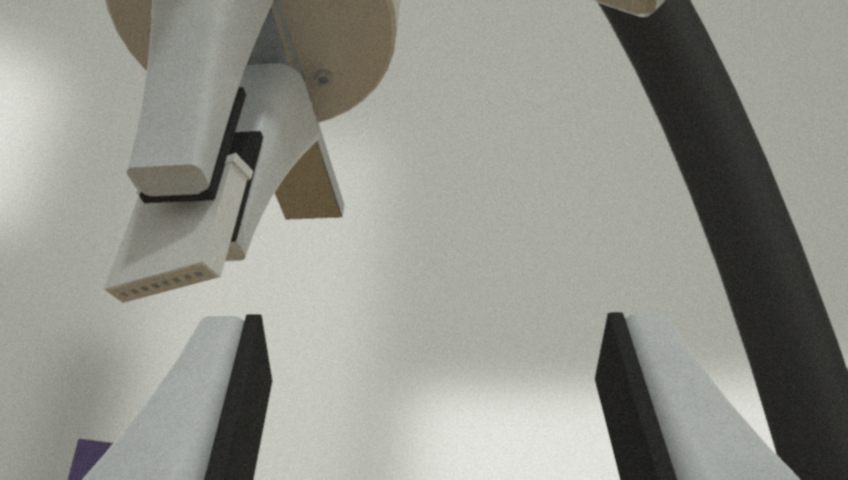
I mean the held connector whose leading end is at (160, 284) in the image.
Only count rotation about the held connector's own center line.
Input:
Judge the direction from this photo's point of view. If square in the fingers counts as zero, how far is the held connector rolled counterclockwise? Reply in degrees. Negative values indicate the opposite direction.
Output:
19

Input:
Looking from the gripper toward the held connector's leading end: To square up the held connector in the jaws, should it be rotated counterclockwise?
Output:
Yes

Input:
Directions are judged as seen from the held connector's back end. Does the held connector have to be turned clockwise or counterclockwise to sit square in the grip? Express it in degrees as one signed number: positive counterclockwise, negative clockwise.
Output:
19

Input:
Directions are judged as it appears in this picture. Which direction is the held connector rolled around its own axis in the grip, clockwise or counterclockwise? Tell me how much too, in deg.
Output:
Counterclockwise, 19 degrees
